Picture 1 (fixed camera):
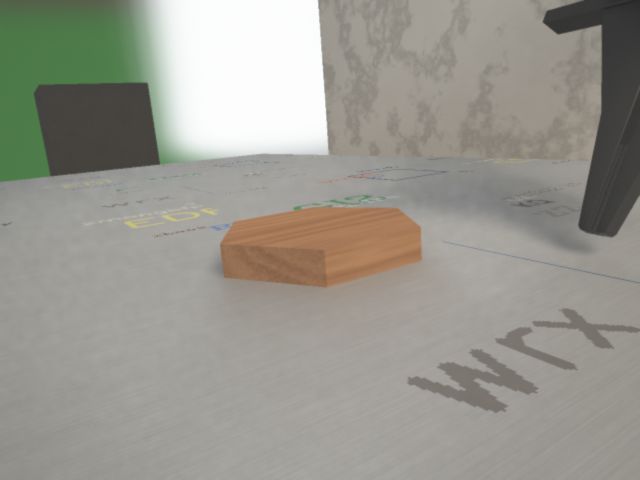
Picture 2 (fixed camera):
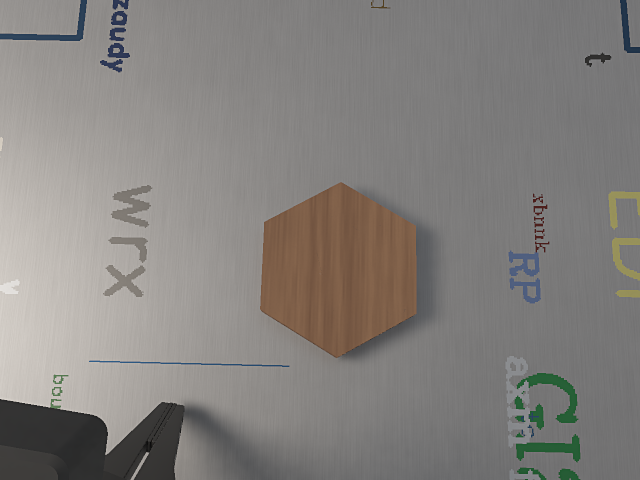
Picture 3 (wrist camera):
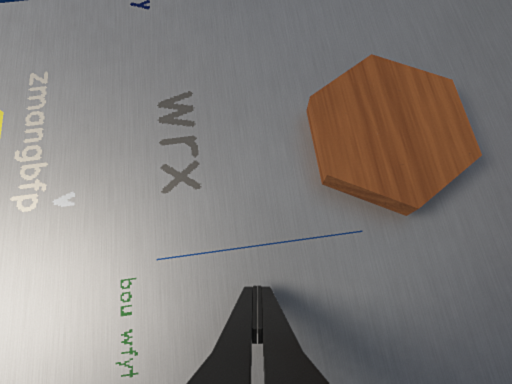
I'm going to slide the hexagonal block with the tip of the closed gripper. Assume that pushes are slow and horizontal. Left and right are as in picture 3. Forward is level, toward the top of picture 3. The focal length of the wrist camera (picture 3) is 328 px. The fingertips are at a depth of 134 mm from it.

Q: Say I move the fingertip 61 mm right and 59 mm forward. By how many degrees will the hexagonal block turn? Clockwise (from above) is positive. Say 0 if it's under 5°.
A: -14

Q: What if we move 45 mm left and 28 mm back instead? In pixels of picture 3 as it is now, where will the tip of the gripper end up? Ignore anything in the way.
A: (139, 368)
